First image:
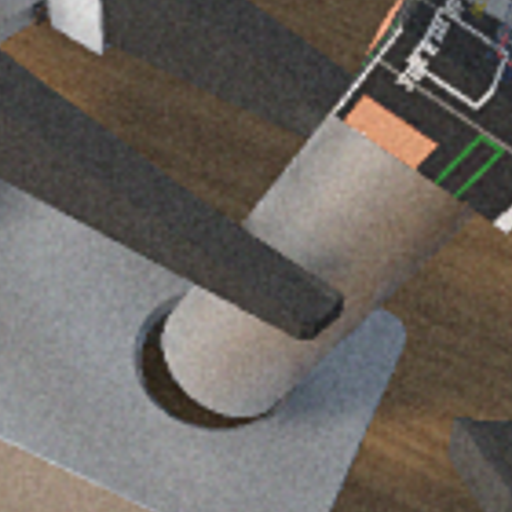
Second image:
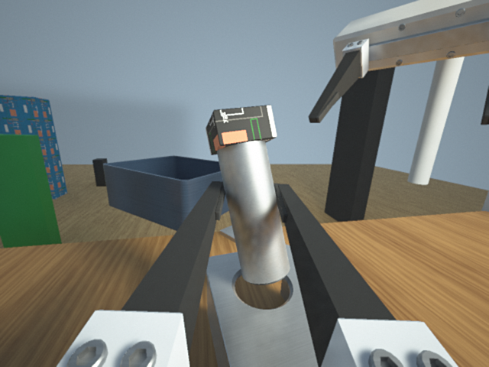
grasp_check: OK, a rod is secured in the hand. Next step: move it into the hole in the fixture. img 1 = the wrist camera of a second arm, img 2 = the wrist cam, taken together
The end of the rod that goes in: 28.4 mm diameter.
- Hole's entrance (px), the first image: [216, 358]
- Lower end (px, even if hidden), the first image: [221, 360]
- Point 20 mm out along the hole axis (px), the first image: [230, 304]
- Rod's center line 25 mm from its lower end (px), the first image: [281, 295]
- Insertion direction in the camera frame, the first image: [-0.03, 0.48, 0.87]
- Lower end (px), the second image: [266, 273]
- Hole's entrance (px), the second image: [262, 283]
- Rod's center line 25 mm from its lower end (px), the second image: [258, 232]
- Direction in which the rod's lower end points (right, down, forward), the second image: [0.20, 0.98, 0.04]
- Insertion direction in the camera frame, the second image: [-0.04, 0.97, 0.26]
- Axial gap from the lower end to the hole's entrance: 4.9 mm
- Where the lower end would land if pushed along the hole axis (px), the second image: [265, 280]
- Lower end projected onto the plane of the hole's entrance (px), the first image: [217, 372]
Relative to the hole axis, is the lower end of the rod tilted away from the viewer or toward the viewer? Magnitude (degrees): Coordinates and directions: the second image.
11° toward
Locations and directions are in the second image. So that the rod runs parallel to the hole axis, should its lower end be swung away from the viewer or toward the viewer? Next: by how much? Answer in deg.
11° away
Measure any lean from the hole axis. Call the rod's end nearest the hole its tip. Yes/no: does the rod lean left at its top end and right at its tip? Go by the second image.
yes
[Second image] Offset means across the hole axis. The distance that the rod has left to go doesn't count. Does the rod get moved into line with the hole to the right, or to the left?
left
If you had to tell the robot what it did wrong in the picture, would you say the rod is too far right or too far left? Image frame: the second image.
I'd say it's too far right.
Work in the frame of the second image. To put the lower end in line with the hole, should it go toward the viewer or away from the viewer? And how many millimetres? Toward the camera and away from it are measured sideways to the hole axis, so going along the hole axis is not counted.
3.0 mm toward
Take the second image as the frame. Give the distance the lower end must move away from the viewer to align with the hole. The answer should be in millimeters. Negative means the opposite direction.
-3.0
